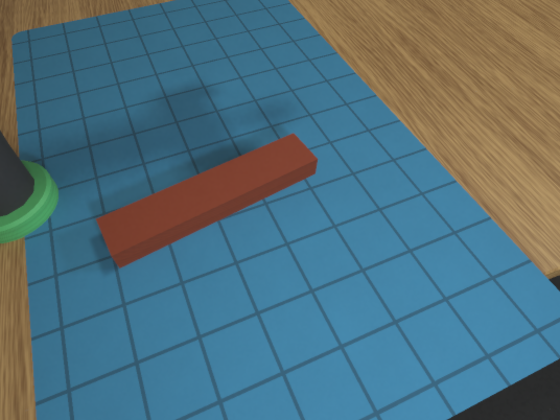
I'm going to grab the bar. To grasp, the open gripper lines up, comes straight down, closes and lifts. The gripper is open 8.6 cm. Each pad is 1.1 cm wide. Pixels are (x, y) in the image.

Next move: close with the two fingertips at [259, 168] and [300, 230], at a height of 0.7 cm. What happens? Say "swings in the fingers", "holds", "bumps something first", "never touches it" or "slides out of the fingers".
bumps something first
